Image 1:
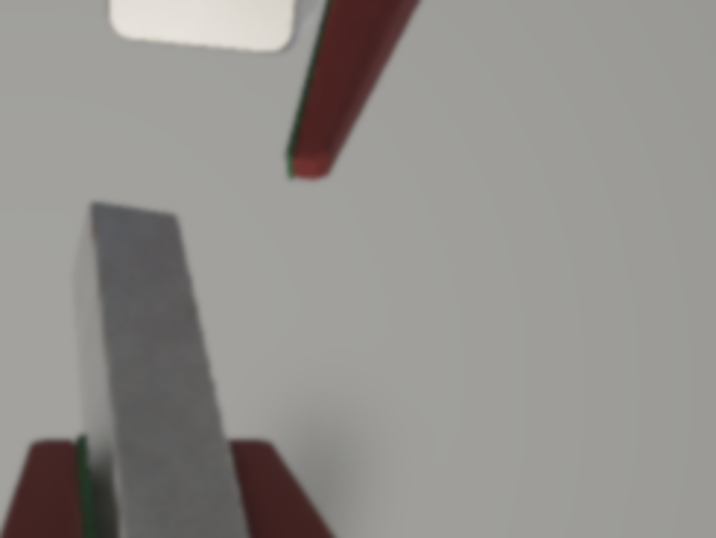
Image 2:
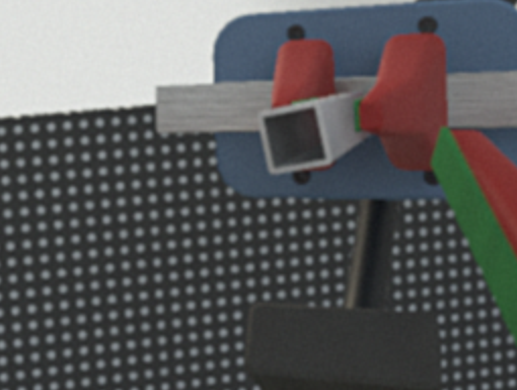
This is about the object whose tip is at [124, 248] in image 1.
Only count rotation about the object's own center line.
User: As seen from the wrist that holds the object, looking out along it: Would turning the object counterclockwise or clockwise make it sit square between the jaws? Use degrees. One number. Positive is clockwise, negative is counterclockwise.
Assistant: -10
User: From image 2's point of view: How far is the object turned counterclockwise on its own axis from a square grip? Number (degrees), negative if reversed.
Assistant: 10
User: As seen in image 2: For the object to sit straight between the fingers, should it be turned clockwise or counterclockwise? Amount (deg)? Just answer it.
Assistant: 10° clockwise
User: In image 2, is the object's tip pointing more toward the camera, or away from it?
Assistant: Toward
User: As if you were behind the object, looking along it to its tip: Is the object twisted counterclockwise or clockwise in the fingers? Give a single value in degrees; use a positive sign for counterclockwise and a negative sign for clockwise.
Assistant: -10
